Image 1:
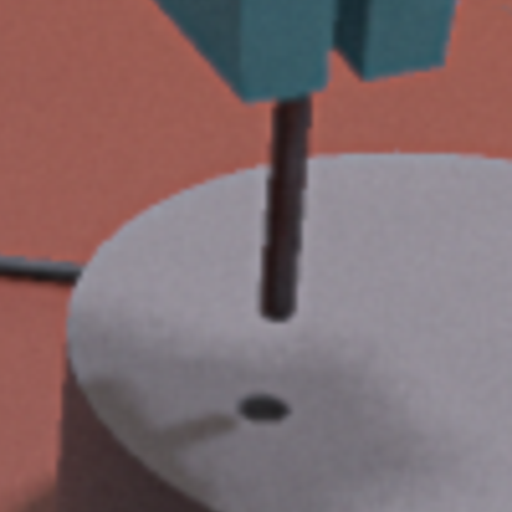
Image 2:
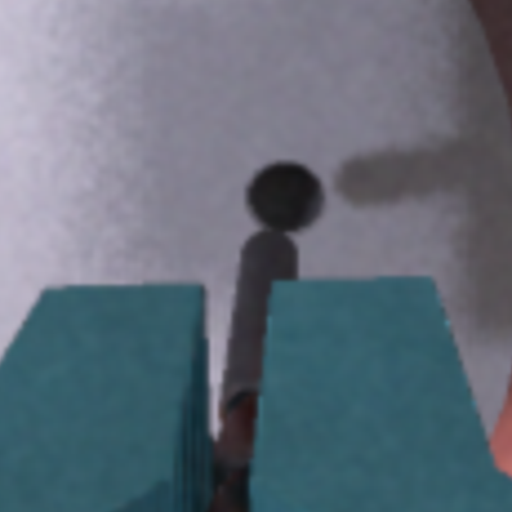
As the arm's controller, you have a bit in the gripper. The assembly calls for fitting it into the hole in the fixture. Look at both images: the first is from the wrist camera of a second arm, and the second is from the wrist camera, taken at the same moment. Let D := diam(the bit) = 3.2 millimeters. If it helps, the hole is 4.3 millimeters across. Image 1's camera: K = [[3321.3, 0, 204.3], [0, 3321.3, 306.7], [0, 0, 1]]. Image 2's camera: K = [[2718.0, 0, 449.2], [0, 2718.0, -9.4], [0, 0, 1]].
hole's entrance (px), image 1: [263, 407]
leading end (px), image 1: [276, 314]
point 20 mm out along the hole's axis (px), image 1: [284, 200]
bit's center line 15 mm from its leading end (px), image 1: [288, 159]
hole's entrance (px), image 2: [286, 198]
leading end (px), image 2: [270, 254]
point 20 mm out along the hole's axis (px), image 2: [253, 344]
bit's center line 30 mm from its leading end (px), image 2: [242, 491]
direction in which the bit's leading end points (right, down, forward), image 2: [-0.02, -0.25, 0.97]
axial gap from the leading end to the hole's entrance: 9.5 mm
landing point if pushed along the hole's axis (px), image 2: [284, 191]
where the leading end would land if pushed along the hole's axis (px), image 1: [266, 410]
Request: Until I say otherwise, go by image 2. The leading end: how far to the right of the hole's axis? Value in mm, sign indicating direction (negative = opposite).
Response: -0.2
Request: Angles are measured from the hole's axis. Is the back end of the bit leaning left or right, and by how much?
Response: Right, 2°
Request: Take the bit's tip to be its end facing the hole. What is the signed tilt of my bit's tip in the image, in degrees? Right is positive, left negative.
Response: -2°
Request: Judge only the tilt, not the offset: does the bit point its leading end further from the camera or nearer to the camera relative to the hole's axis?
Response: further
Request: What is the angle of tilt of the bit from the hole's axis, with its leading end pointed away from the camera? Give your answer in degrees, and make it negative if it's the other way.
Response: 3
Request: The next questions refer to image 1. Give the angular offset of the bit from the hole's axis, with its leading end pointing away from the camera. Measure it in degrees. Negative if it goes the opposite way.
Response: 4
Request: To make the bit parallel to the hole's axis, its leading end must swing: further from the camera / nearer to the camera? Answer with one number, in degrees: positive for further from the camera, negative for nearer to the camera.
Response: -4
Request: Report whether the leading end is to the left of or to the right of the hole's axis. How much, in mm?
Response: right, 0.3 mm
